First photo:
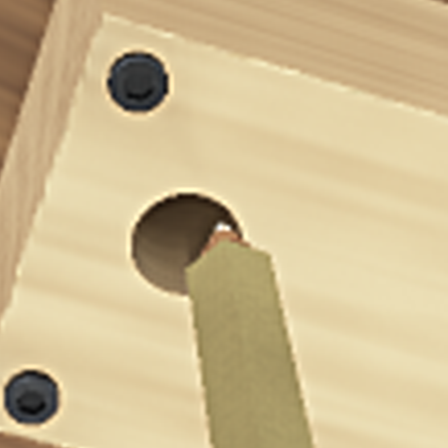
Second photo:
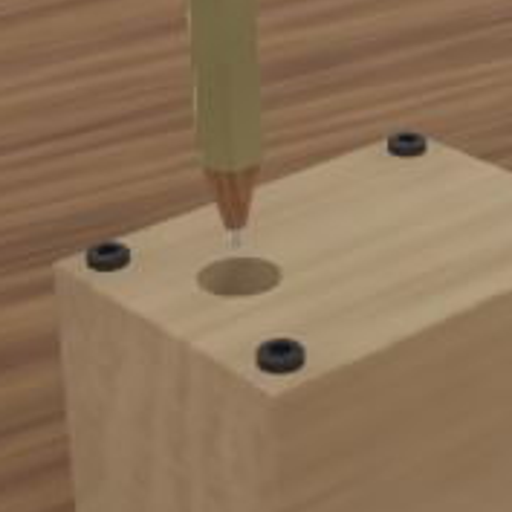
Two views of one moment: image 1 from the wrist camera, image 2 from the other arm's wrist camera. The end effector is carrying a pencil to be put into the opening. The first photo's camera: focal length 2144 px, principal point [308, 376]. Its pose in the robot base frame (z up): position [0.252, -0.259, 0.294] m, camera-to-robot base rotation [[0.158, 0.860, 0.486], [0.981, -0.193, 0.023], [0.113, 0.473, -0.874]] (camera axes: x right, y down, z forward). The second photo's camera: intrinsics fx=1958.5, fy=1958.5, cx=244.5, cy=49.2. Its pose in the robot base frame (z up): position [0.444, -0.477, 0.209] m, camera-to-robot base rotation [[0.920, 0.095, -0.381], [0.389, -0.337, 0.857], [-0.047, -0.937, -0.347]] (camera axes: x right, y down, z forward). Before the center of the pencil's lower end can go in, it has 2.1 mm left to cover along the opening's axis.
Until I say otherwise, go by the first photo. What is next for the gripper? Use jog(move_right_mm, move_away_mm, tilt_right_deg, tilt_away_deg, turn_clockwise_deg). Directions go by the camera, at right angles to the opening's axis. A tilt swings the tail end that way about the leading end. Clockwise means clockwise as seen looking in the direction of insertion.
jog(-3.9, 2.1, 0, 1, 0)
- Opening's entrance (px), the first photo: [186, 244]
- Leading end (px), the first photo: [222, 228]
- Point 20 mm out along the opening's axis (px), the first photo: [199, 332]
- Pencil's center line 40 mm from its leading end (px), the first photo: [256, 414]
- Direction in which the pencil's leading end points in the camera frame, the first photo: [-0.11, -0.46, 0.88]
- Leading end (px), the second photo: [236, 248]
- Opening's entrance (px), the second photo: [239, 276]
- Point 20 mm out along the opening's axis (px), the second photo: [232, 138]
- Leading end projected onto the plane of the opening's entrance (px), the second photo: [237, 261]
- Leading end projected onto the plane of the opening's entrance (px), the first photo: [220, 220]
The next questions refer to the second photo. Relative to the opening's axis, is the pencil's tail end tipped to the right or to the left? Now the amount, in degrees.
Left, 1°
